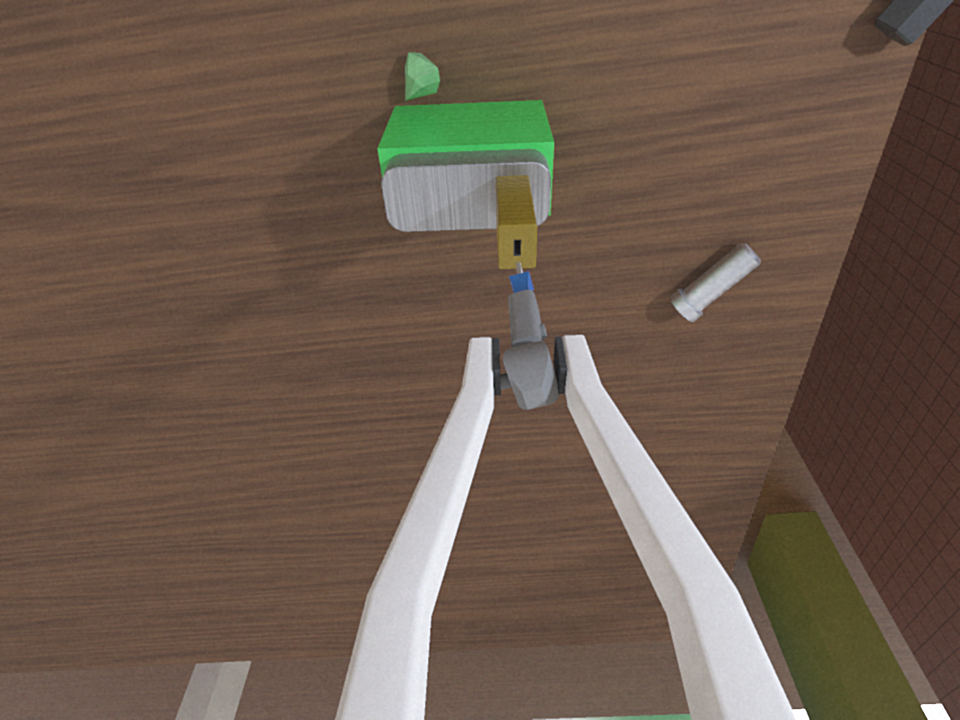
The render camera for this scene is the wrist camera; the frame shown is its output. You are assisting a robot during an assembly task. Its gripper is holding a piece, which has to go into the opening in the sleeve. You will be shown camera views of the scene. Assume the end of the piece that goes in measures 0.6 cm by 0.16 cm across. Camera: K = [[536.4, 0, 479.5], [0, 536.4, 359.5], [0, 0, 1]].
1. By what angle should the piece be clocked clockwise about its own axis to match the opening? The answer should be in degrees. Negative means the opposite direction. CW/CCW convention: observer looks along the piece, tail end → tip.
14
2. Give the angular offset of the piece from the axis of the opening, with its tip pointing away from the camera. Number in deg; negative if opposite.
1
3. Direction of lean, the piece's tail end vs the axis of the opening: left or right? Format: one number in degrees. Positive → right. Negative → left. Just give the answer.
0
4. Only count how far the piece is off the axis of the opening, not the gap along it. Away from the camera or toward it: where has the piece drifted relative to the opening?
Away from it
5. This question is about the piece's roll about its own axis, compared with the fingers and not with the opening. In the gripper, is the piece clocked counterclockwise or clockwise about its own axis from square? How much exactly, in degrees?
counterclockwise, 14°
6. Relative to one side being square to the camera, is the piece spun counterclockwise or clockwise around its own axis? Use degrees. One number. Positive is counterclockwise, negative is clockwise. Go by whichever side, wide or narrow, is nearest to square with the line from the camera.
8
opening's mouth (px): (517, 247)
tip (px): (519, 268)
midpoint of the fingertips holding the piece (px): (526, 349)
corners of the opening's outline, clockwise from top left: (514, 240), (520, 240), (520, 254), (514, 255)
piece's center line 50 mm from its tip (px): (528, 346)
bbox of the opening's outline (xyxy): [514, 240, 520, 255]
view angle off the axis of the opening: 29°
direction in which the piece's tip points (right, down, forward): [0.00, -0.64, 0.77]
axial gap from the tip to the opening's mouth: 14.3 mm
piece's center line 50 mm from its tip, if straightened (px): (527, 349)
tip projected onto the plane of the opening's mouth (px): (517, 250)
